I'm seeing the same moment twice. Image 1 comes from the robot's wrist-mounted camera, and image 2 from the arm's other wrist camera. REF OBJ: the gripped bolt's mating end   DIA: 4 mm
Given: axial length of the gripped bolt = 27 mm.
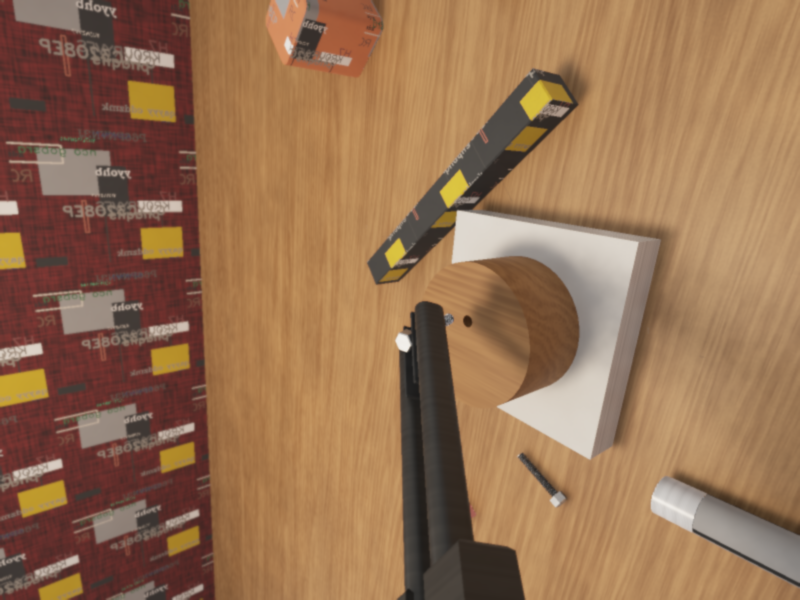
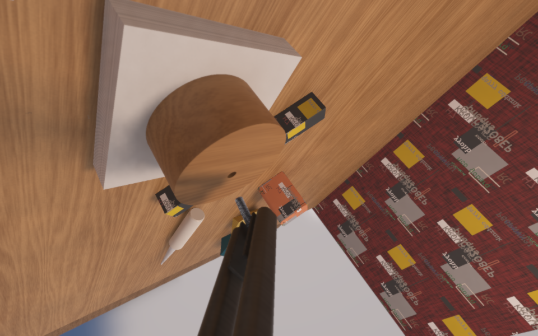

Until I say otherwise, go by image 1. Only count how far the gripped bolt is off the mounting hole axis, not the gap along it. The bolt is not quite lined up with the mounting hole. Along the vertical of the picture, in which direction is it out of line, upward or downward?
Upward

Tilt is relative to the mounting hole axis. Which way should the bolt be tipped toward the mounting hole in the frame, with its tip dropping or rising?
dropping

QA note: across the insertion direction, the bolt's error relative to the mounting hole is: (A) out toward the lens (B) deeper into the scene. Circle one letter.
A

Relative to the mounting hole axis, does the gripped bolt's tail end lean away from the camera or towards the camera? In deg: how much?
Towards, 8 degrees

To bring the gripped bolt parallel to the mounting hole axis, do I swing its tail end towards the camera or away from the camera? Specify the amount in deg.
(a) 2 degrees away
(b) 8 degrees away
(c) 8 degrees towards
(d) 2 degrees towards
b
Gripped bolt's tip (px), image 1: (449, 318)
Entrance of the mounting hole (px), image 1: (467, 321)
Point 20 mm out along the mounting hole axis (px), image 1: (429, 329)
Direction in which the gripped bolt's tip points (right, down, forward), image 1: [0.66, -0.27, 0.70]
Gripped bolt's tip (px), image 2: (238, 198)
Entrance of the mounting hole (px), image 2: (231, 174)
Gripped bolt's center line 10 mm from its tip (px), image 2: (246, 216)
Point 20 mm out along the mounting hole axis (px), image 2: (253, 208)
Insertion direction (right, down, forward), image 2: [-0.54, -0.77, 0.34]
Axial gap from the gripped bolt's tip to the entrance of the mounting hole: 11.5 mm
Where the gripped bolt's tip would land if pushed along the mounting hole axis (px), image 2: (226, 179)
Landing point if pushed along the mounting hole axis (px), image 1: (471, 313)

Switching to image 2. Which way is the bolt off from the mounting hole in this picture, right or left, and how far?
Left, 3.4 mm

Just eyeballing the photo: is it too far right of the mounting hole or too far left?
It's too far left.
